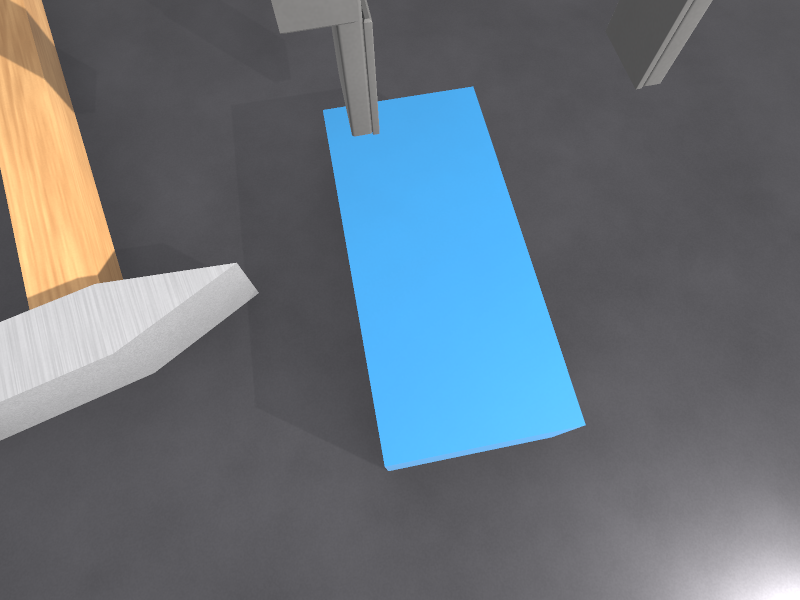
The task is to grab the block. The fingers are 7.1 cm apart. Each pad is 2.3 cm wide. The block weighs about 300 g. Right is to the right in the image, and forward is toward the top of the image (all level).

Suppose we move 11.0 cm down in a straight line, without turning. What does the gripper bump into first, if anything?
The block
